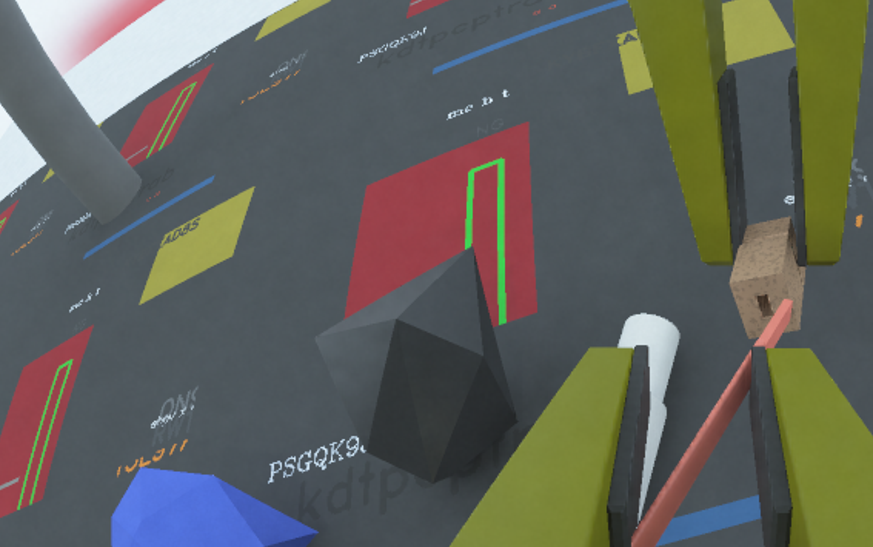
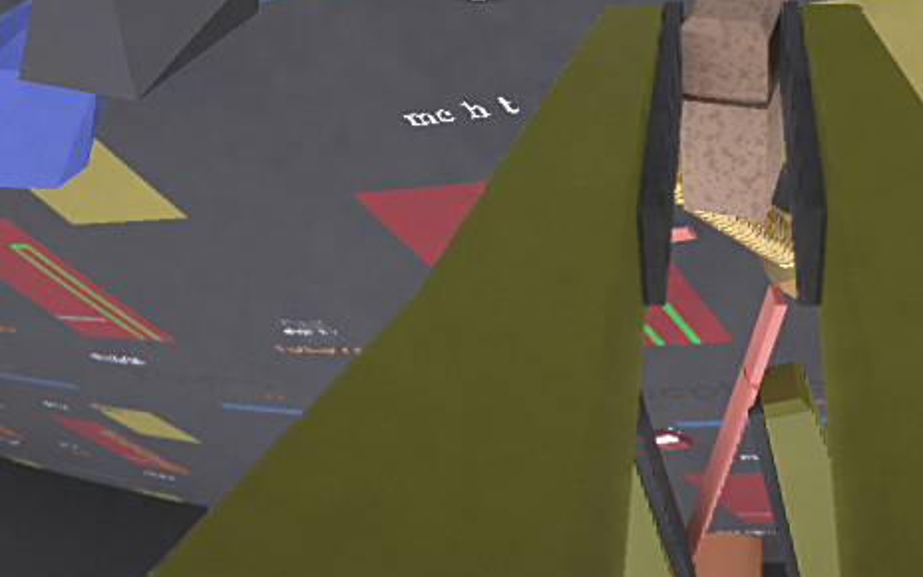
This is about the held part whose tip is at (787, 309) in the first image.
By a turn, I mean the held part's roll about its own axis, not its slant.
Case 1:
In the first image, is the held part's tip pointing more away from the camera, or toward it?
away

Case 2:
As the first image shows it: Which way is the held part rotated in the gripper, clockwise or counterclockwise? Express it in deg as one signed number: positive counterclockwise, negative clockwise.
-4

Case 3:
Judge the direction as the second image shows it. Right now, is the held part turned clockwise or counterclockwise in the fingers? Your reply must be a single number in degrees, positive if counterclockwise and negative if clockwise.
4
